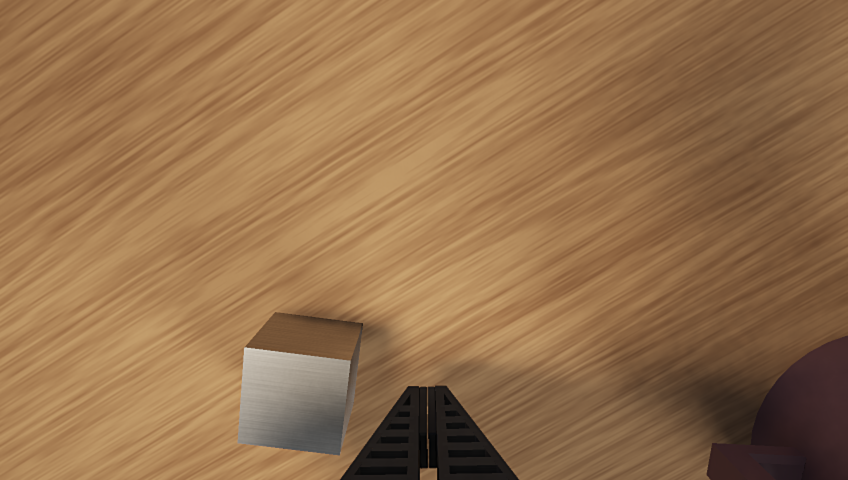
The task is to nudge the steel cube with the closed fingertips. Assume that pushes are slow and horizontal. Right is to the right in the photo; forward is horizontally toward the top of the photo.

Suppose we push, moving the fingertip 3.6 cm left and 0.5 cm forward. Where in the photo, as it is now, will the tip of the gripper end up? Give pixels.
(316, 388)

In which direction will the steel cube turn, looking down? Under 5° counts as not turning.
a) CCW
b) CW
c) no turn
c
